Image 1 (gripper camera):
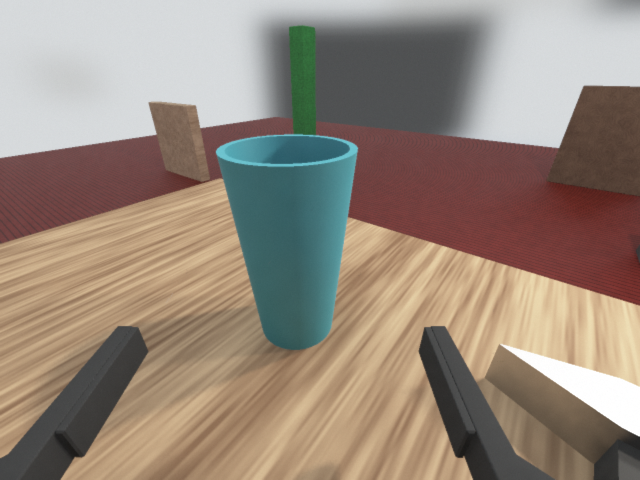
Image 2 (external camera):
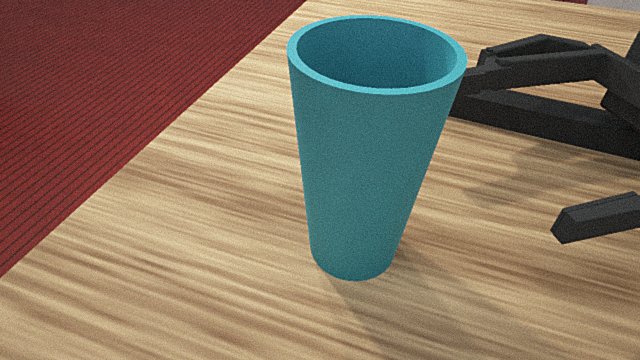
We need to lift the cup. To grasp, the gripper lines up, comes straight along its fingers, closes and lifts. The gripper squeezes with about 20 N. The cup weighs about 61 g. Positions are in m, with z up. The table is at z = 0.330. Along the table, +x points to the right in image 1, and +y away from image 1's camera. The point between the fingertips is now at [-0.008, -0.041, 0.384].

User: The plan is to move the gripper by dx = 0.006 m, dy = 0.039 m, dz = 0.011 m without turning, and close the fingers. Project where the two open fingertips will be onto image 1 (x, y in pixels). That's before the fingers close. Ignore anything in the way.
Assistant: [193, 257] and [412, 257]

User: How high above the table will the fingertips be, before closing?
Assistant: 0.065 m

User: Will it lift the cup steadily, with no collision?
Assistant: No.

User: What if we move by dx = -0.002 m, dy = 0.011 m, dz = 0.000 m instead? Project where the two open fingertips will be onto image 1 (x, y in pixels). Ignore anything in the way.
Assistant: [153, 317] and [407, 317]

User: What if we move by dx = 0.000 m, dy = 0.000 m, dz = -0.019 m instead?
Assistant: [158, 371] and [412, 371]
